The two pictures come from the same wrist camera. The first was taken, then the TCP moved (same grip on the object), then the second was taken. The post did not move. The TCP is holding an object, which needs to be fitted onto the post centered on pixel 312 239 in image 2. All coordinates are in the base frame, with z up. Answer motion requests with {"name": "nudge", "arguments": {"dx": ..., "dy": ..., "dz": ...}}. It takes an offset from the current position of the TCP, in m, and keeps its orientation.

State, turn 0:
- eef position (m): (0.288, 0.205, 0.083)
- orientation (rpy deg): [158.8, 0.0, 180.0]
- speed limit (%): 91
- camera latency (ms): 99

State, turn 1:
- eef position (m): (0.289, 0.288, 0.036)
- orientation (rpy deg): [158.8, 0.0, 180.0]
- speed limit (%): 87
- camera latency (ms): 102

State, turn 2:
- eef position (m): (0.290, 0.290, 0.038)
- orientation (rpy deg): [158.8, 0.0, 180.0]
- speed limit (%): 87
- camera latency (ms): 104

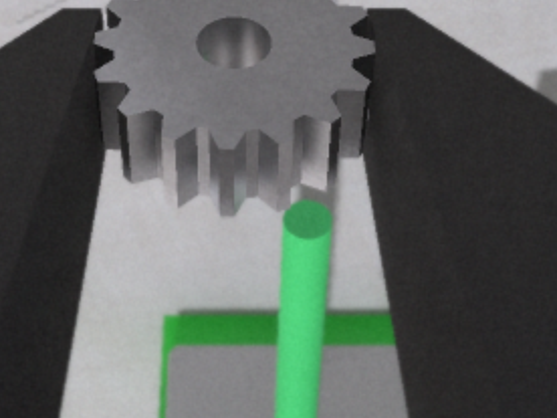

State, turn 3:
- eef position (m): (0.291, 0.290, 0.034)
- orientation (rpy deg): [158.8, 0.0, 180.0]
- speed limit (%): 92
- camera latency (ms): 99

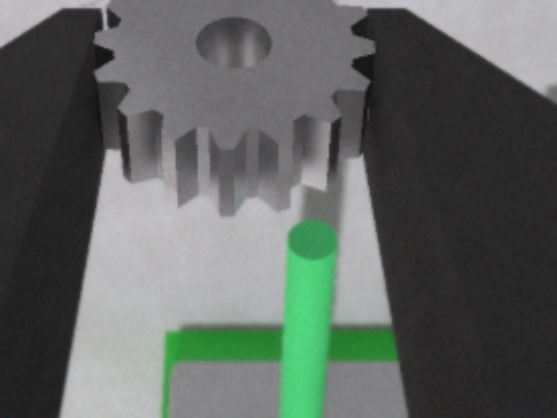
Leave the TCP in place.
{"name": "nudge", "arguments": {"dx": 0.000, "dy": 0.000, "dz": 0.000}}

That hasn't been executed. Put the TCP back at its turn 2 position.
{"name": "nudge", "arguments": {"dx": -0.001, "dy": 0.000, "dz": 0.004}}
